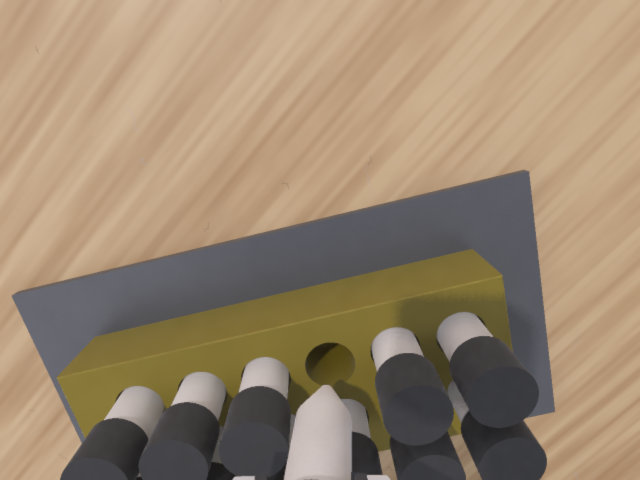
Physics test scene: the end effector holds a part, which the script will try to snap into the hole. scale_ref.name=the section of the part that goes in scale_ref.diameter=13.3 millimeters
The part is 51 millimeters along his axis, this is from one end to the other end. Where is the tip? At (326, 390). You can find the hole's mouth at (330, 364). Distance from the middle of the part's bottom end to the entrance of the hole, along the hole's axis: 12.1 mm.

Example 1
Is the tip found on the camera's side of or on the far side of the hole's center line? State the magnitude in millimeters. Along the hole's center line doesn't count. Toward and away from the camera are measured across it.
0 mm
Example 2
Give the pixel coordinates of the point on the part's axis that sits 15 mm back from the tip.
(322, 429)
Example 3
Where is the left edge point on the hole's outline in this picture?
(305, 366)
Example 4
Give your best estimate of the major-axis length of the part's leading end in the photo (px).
13
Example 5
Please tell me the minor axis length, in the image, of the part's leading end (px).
11
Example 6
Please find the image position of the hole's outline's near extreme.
(328, 342)
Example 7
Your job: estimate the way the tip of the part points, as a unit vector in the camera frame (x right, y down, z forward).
[0.07, -0.29, 0.96]
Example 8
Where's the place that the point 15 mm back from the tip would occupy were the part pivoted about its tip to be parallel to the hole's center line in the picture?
(328, 429)
